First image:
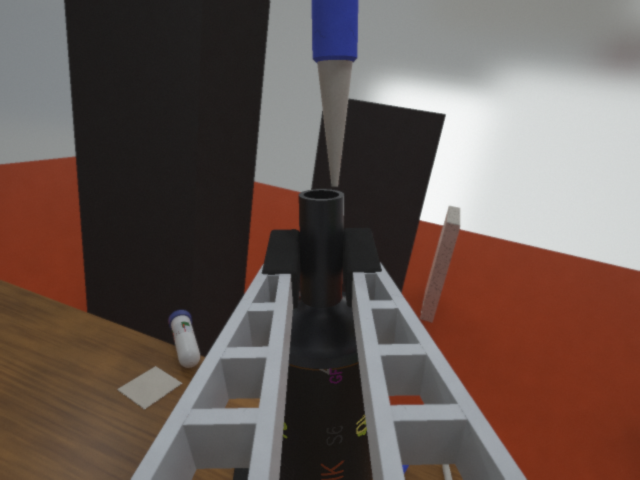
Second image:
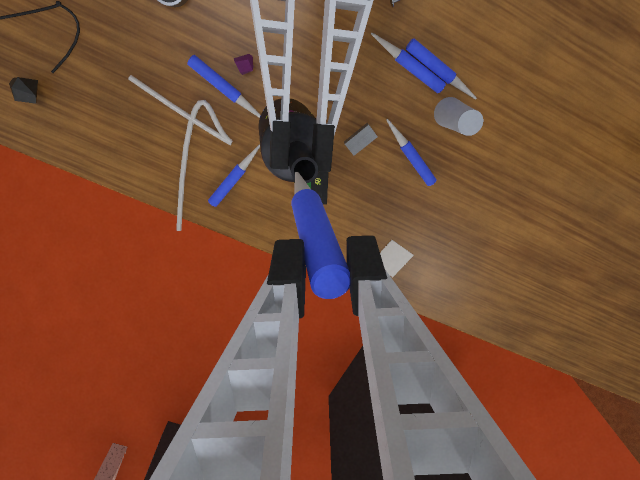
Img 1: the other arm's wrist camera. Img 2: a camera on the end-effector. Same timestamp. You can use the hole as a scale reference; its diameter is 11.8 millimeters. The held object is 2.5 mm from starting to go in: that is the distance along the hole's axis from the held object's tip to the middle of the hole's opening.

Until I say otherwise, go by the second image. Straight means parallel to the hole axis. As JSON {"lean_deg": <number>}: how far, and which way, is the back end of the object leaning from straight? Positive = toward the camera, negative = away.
{"lean_deg": -2.9}
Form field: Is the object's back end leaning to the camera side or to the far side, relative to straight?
The back end leans 2.9° to the far side.
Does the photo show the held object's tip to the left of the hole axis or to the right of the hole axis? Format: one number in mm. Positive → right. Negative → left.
-5
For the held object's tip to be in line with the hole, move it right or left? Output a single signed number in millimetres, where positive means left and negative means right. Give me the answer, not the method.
-5
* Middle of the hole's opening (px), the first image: (321, 194)
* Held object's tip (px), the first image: (334, 186)
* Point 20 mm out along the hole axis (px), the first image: (321, 131)
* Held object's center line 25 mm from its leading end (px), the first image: (334, 105)
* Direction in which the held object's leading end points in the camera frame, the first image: [0.01, 0.95, 0.31]
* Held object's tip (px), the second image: (296, 173)
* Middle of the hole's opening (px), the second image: (304, 170)
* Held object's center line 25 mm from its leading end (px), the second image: (302, 191)
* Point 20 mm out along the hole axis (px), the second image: (309, 181)
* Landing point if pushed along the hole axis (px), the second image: (296, 172)
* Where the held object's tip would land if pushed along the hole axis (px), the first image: (334, 193)
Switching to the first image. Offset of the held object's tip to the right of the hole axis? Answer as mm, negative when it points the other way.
4
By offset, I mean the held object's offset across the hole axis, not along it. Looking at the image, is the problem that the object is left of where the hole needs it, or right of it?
It's right of it.
